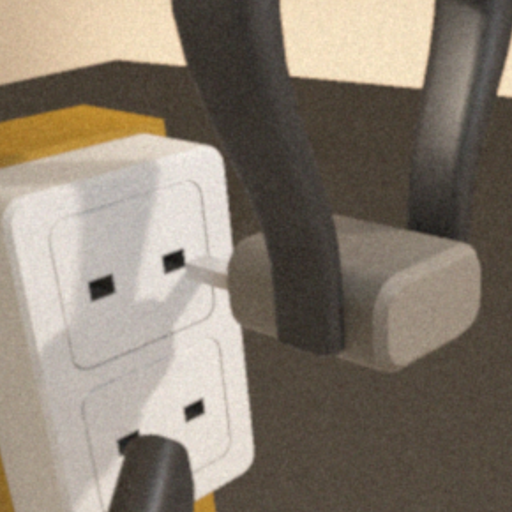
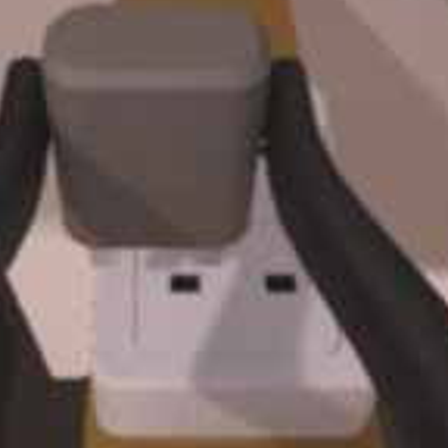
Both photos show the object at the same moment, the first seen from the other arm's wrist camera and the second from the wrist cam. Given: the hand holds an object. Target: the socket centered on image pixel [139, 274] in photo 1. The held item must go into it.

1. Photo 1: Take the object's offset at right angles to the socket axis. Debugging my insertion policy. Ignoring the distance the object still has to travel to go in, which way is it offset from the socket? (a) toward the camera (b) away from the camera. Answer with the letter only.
b
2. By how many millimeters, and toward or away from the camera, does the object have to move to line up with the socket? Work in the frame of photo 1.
14 mm toward the camera.
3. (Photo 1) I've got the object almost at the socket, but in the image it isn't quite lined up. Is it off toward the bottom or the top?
top
